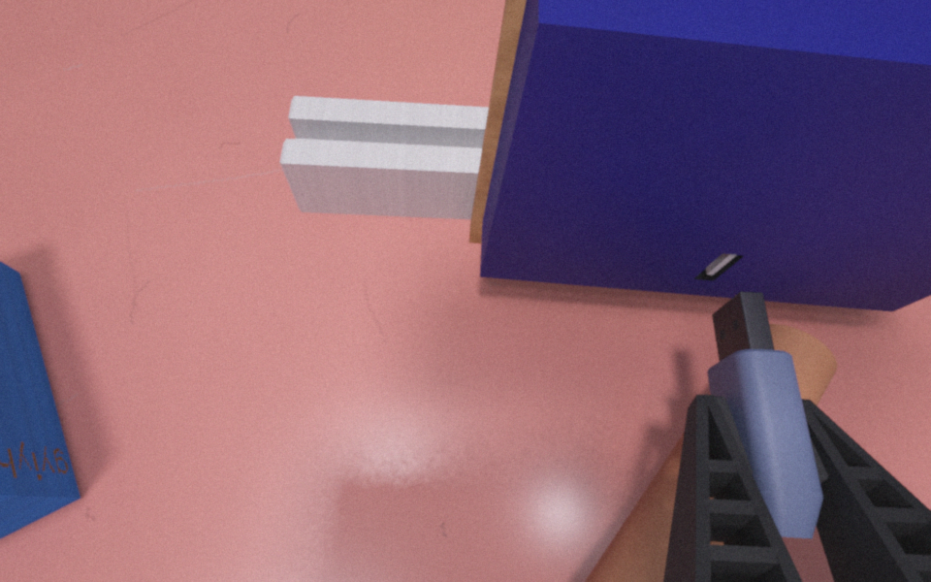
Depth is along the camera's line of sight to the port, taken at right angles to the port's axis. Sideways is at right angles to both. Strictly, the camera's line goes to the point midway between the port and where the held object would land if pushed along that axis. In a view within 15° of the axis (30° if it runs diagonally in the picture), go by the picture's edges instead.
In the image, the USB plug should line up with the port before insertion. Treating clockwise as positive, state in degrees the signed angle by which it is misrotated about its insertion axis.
-4.0°
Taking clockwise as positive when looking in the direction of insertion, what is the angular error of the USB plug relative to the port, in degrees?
-4.0°
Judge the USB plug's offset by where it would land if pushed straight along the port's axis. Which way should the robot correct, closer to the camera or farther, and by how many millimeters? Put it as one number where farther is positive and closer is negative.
+3.8 mm
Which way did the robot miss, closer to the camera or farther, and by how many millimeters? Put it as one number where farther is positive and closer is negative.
-3.8 mm
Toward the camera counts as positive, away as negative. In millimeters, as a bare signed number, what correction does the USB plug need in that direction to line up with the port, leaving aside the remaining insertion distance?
-3.8
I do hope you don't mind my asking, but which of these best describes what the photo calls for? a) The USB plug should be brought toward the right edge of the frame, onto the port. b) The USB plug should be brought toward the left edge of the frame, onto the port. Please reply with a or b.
b
